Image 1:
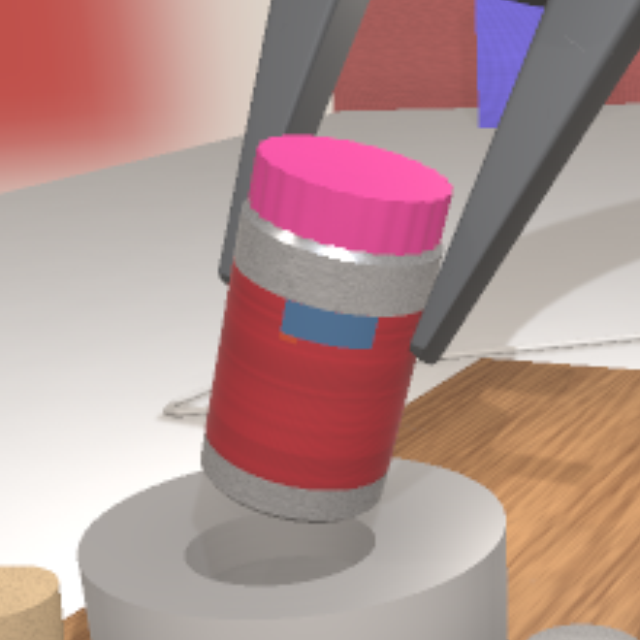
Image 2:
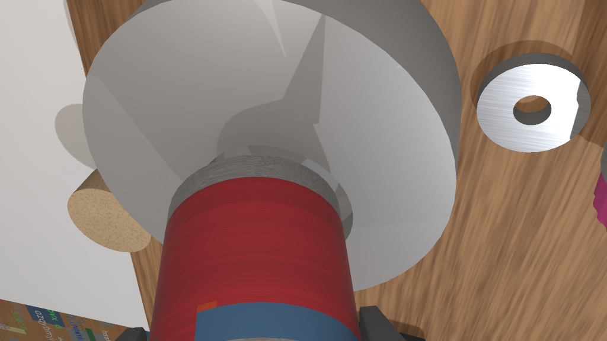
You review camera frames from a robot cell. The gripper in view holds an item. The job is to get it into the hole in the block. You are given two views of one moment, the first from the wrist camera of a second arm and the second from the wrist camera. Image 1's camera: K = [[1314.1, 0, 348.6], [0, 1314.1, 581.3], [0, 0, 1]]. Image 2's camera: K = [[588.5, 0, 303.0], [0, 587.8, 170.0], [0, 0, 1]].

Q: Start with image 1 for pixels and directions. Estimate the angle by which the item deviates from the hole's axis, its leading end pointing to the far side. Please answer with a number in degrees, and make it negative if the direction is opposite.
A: 9

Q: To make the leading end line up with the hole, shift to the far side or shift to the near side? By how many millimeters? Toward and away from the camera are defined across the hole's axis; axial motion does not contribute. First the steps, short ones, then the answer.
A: Image 1: leading end at (290, 478), hole at (280, 545)
Image 2: leading end at (255, 215), hole at (275, 207)
Let g be the gap along the axis, d the offset away from image 1's camera, and s the offset to the right in image 1
s ≈ 4.4 mm
In image 1 it looks 17.1 mm out along the axis: 0.92 g + 0.38 d = 17.1
In image 2 it looks -4.4 mm across the axis (right is positive): -0.75 d + 0.66 s = -4.4
Solving: g = 14.6 mm, d = 9.7 mm
Final answer: near side, 9.7 mm

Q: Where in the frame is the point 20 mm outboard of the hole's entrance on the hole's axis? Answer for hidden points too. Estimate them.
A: (273, 472)

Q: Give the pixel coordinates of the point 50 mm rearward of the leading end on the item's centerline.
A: (328, 298)

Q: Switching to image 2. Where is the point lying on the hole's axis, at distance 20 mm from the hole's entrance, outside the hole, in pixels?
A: (256, 255)

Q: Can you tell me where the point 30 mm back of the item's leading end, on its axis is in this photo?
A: (255, 302)

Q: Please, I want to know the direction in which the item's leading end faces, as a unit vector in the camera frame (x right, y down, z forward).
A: [-0.07, -0.65, 0.75]

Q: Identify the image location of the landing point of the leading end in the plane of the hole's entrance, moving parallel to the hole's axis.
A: (269, 182)

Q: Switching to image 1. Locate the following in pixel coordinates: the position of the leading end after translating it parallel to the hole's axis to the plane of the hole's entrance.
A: (295, 530)

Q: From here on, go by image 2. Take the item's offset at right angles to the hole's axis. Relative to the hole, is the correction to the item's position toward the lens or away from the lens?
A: Away from the lens

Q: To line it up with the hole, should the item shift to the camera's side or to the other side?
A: the other side
